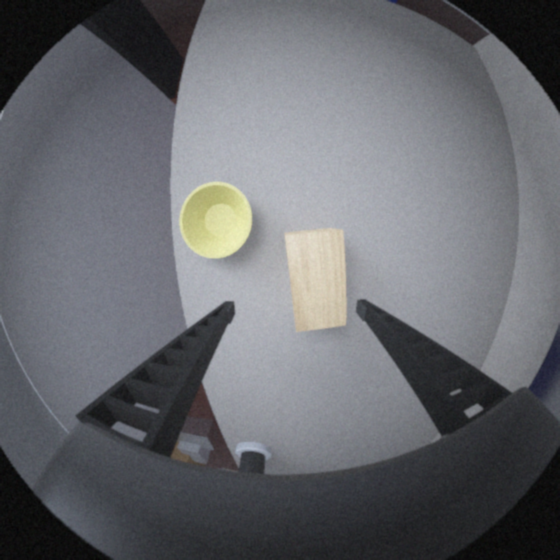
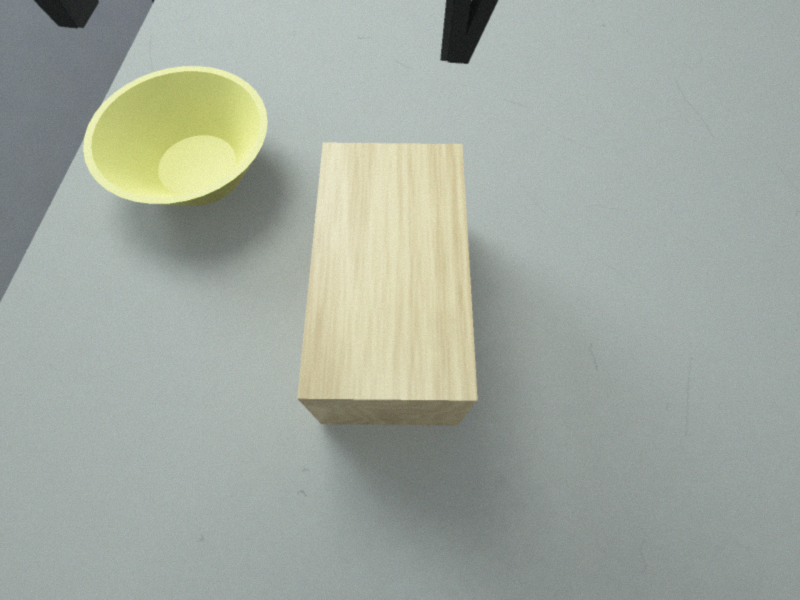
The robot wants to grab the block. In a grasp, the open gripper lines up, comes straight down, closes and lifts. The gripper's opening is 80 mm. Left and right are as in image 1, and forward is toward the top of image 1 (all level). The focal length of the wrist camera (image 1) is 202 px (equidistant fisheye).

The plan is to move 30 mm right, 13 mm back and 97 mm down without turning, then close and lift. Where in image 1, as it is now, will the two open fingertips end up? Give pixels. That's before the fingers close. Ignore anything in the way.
(280, 282) and (350, 282)

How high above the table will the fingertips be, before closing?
32 mm

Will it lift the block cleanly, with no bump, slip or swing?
Yes.
